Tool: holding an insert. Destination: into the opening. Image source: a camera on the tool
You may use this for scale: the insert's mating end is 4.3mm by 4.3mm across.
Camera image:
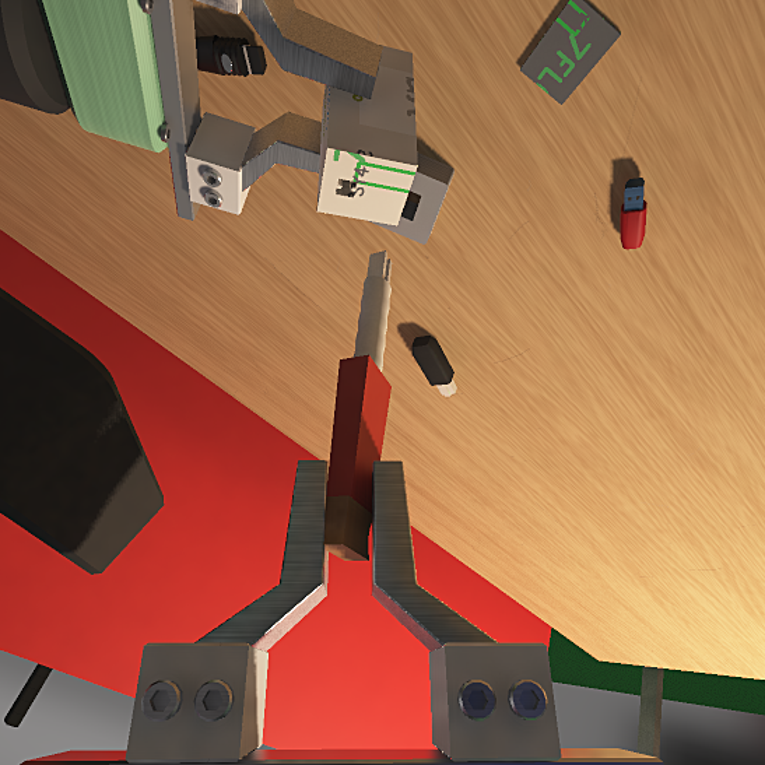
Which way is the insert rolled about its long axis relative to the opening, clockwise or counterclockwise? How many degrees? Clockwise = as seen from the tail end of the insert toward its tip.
36° counterclockwise
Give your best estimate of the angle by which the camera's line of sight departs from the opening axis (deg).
41
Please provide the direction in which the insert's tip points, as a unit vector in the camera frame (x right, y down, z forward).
[0.10, -0.91, 0.41]
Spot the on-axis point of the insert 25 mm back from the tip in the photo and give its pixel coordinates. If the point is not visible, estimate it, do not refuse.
(370, 340)
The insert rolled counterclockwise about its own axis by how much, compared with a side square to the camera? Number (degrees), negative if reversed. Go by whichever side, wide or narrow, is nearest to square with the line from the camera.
28
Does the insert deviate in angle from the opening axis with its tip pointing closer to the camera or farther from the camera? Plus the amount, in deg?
1° farther
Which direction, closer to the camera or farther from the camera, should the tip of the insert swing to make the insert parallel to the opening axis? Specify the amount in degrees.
1° closer
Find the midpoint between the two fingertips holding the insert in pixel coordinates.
(350, 473)
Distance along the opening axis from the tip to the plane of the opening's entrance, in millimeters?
23.2 mm
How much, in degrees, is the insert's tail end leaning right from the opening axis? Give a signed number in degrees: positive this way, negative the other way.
-6
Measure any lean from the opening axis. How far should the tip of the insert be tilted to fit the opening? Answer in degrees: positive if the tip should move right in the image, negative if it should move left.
-6°
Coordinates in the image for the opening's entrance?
(346, 188)
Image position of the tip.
(381, 258)
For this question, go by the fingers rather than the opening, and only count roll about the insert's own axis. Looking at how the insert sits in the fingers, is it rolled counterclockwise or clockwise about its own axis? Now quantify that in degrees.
25° counterclockwise
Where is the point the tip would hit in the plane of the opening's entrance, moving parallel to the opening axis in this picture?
(380, 190)
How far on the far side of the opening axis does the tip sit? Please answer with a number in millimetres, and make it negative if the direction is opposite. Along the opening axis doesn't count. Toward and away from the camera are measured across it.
0.5
